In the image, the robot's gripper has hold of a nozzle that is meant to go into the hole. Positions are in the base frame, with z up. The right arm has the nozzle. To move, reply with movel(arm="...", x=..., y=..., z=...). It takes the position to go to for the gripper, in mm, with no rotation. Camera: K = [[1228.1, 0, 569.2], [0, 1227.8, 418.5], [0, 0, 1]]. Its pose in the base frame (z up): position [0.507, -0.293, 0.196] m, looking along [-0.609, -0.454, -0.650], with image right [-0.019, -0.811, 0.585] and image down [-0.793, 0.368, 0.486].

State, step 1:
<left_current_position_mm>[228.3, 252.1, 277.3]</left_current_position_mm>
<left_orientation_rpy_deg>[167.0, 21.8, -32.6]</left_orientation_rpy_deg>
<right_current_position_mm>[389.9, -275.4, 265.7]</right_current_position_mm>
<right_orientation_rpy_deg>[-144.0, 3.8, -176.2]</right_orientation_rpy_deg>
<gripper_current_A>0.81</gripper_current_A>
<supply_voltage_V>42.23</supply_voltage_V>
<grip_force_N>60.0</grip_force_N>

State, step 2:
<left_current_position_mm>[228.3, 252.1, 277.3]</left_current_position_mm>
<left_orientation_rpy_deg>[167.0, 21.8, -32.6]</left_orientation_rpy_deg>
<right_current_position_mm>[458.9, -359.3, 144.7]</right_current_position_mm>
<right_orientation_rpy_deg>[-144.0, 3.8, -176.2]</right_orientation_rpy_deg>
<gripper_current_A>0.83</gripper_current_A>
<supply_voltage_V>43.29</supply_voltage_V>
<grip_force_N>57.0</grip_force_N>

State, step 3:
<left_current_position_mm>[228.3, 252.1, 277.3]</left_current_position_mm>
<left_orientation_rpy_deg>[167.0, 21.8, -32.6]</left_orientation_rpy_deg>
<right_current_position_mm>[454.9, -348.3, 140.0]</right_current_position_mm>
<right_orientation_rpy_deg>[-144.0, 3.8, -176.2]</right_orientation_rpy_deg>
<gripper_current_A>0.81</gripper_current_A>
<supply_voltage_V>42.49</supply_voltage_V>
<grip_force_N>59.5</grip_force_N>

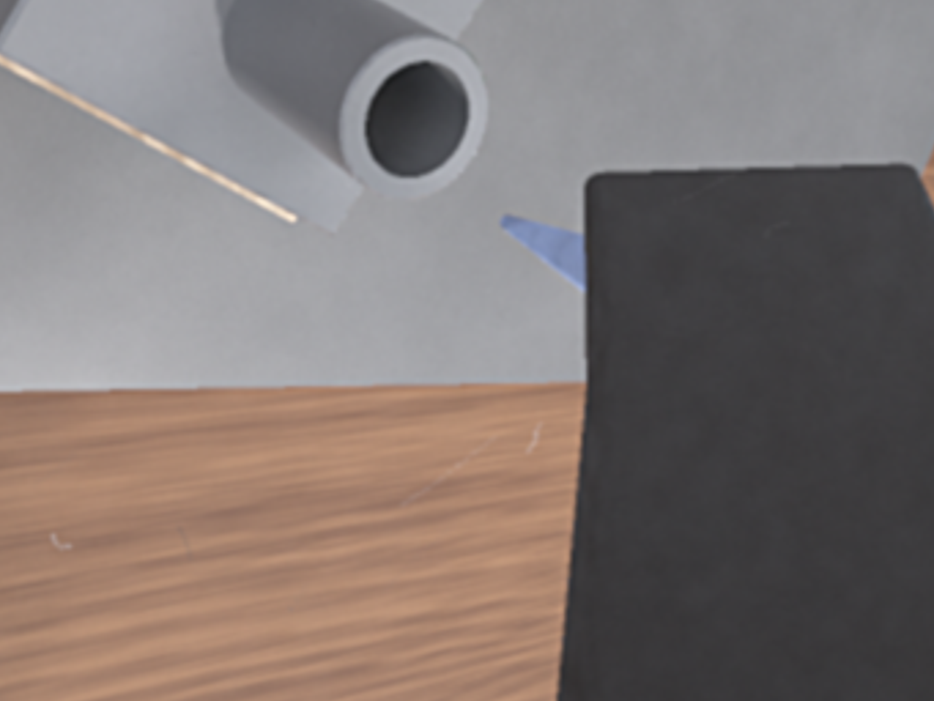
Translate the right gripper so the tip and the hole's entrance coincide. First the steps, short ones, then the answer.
Now at [454.9, -348.3, 140.0]
Move by [0.4, -4.7, -25.1]
x: 454.9 + 0.4 = 455.3
y: -348.3 - 4.7 = -353.0
z: 140.0 - 25.1 = 114.9
Final answer: movel(arm="right", x=455.3, y=-353.0, z=114.9)
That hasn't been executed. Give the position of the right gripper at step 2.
[458.9, -359.3, 144.7]
